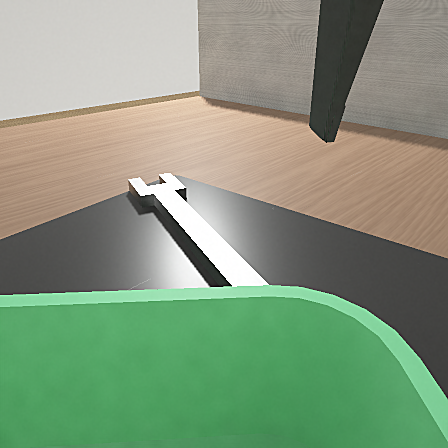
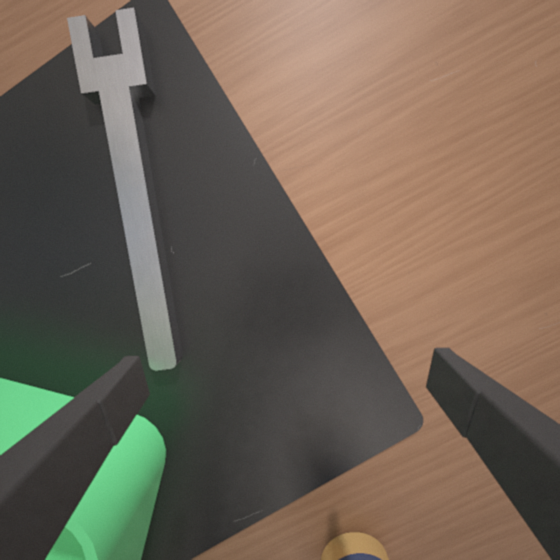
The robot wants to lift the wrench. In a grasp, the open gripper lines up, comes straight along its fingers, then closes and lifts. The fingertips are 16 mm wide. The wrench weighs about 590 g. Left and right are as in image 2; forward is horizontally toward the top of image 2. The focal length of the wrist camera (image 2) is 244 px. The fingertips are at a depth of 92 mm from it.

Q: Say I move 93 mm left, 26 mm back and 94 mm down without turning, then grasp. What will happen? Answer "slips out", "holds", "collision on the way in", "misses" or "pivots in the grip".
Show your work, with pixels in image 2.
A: Open fingertips: [95, 349] and [233, 345]
Their height above the table: 9 mm
Way in: clear.
The fingers overlap it by 5 mm from their tips.
Width at the pads: 22 mm
Once gripped, the pads press on it about 5° from head-on.
Weight: about 590 g
Center of mass: [136, 188]
That's more twist than the pads can resist.
Answer: pivots in the grip

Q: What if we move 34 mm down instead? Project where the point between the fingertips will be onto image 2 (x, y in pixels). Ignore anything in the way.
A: [285, 341]

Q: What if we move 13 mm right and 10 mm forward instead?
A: [321, 346]

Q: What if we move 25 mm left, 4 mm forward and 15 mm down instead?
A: [228, 346]

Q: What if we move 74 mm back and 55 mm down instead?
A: [284, 444]

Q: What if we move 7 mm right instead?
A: [303, 371]

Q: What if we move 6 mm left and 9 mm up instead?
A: [267, 384]

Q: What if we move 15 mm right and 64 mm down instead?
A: [308, 325]

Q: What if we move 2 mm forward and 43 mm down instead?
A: [285, 332]
